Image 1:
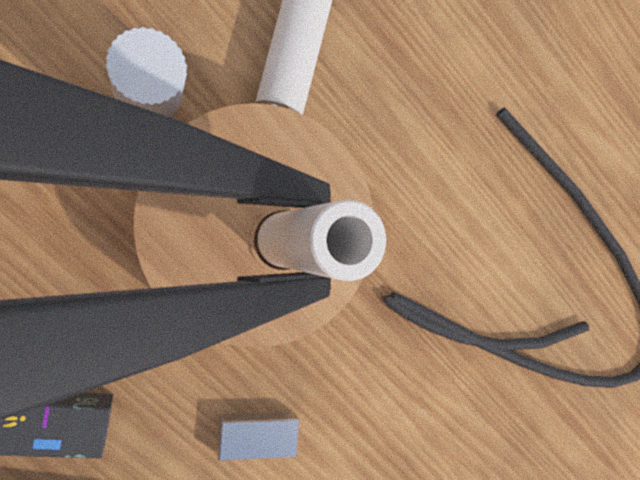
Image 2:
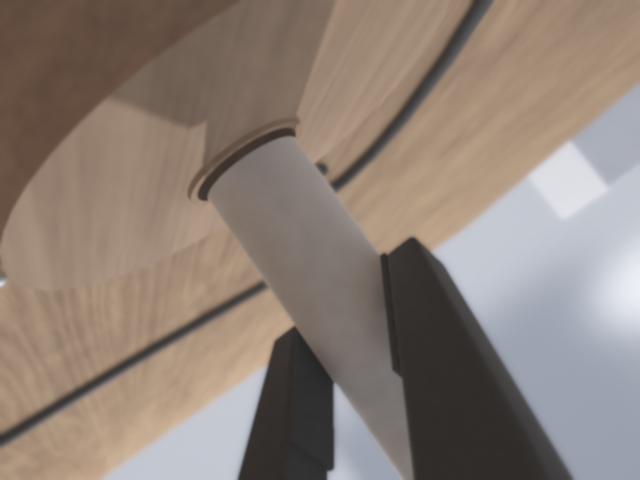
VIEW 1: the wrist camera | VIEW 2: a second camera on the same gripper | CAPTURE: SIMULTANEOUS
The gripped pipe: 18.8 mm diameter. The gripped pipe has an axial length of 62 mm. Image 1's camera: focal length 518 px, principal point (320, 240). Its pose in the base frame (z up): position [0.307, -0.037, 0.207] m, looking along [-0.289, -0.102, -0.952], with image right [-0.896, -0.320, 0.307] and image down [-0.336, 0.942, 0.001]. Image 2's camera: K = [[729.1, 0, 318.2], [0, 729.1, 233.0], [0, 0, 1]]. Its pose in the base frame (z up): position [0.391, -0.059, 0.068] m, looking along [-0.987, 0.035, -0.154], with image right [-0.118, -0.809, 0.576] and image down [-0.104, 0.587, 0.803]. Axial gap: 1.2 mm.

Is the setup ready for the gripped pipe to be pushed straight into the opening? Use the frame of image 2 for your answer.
Yes. It's lined up and straight, so slide it straight in.
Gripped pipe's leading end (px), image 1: (284, 239)
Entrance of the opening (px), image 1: (283, 240)
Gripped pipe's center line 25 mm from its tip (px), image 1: (304, 239)
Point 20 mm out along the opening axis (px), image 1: (298, 240)
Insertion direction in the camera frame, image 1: [-0.31, 0.00, 0.95]
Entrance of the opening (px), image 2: (247, 165)
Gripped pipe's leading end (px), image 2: (252, 170)
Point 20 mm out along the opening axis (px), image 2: (312, 256)
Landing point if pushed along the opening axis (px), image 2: (248, 164)
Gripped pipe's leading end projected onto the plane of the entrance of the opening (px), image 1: (283, 239)
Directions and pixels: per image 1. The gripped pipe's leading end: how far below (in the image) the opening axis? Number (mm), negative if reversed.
-0.2
